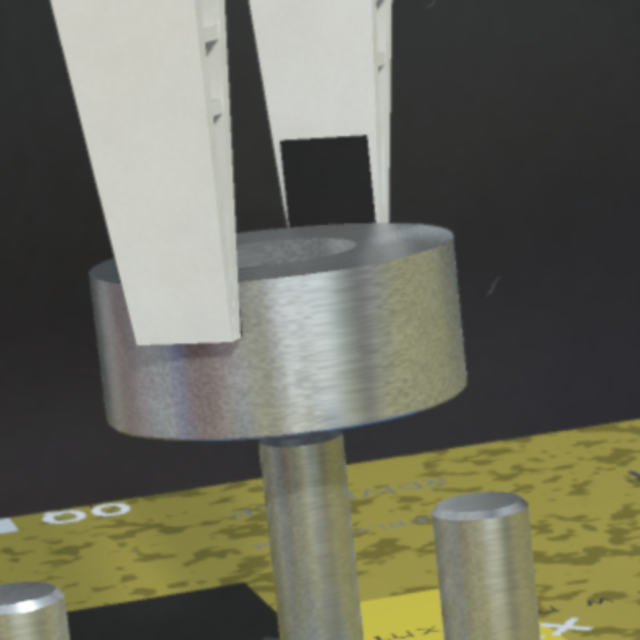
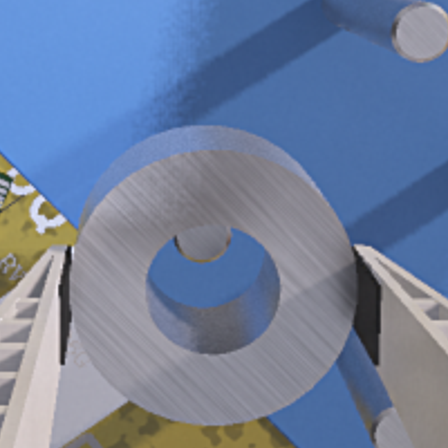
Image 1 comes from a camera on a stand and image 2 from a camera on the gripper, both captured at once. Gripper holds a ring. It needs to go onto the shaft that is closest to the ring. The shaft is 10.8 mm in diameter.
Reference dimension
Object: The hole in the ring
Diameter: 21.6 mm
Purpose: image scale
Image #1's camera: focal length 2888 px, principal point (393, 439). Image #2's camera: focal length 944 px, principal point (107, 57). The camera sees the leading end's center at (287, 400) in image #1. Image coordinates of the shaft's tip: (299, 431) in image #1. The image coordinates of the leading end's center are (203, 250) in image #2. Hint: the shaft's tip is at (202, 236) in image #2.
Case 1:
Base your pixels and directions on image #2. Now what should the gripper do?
It's lined up and straight, so push it straight on.
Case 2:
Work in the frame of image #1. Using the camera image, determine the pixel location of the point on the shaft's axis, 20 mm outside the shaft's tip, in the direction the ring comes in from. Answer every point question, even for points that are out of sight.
(283, 275)
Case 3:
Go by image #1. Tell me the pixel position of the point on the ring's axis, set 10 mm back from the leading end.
(278, 323)
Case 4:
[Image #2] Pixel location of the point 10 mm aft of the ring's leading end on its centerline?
(208, 270)
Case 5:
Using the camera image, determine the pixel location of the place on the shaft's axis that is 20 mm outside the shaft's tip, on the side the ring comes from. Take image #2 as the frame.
(211, 275)
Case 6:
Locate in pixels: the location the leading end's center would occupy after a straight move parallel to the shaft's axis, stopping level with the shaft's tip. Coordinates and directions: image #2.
(202, 242)
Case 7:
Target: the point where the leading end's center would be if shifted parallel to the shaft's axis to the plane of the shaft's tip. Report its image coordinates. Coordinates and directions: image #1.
(290, 431)
